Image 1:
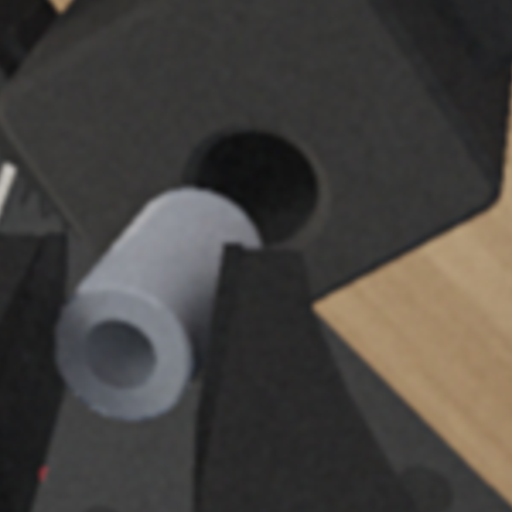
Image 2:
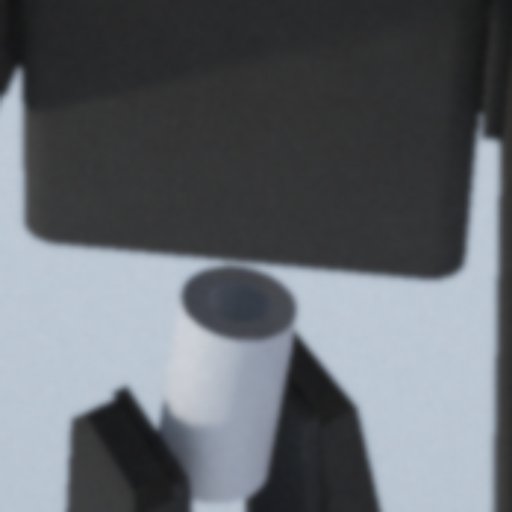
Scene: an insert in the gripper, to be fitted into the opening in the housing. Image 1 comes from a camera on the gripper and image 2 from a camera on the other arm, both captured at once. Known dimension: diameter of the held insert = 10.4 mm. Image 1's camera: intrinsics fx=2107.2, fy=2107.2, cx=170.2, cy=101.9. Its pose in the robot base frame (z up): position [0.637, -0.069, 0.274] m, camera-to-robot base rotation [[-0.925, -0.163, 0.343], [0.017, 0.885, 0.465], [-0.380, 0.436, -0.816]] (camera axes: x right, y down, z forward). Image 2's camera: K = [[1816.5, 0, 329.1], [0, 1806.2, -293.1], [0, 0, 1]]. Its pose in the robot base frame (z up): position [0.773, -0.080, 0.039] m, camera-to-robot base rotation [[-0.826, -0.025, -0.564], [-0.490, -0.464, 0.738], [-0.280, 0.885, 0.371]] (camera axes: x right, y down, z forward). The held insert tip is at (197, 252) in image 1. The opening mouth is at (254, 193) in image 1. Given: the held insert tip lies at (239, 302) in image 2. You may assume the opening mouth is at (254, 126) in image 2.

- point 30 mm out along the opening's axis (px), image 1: (192, 357)
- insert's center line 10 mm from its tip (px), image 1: (155, 307)
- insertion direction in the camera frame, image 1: [0.19, -0.35, 0.92]
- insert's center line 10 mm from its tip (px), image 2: (222, 394)
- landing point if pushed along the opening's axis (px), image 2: (244, 145)
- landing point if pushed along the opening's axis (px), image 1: (232, 170)

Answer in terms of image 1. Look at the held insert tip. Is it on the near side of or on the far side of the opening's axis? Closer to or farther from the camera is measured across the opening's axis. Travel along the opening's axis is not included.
near side

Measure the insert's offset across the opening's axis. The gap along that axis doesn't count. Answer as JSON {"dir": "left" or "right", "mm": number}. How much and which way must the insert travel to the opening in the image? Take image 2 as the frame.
{"dir": "right", "mm": 0.8}

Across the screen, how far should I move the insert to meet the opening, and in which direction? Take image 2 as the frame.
0.8 mm to the right
